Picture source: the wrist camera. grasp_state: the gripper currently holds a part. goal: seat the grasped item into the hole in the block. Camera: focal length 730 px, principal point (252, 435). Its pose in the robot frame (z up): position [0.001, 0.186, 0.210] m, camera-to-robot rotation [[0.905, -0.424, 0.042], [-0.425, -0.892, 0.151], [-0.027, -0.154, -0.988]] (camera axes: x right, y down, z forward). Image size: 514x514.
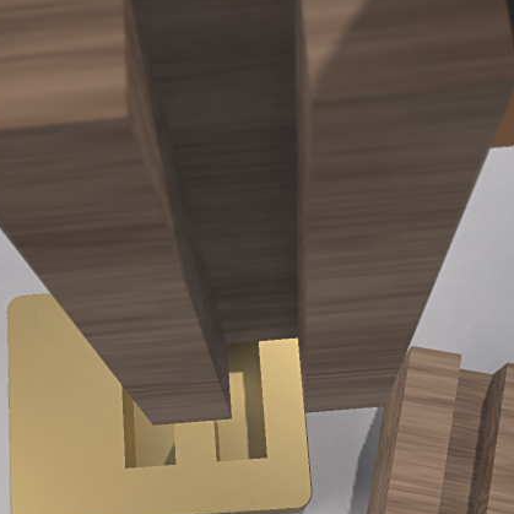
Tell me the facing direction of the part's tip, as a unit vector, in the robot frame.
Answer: [0.00, -0.09, -1.00]
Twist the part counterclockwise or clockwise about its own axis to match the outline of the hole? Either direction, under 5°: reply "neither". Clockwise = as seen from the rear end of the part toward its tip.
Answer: neither
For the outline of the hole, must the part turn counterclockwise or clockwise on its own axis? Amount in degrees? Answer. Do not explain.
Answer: 0.0°
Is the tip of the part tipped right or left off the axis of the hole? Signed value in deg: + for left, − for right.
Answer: -2.1
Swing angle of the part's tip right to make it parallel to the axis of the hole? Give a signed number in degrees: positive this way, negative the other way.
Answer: -2.1
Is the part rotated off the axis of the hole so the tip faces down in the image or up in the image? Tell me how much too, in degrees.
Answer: down, 4.9°
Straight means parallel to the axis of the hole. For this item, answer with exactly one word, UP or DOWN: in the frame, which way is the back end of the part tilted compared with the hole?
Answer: UP
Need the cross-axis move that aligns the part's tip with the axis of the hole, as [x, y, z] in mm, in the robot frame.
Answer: [-16.2, 9.8, 0.0]
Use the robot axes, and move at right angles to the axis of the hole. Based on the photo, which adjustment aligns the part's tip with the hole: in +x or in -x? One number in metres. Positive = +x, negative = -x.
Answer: -0.0162
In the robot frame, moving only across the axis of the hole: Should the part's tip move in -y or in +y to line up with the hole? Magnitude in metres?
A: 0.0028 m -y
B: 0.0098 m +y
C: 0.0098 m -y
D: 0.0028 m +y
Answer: B
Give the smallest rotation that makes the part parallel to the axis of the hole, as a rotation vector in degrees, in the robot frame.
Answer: [5, 0, 0]
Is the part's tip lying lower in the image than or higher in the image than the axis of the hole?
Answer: lower
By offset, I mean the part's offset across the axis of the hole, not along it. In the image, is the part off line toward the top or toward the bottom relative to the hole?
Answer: Toward the bottom
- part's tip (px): (259, 308)
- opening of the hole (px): (192, 393)
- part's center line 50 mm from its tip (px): (231, 90)
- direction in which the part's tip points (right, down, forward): [0.06, 0.24, 0.97]
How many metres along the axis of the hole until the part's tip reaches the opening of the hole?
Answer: Can't tell exactly from nearly end-on: probably 0.0580 to 0.0780 m. A side view would settle it.
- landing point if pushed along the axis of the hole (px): (264, 400)
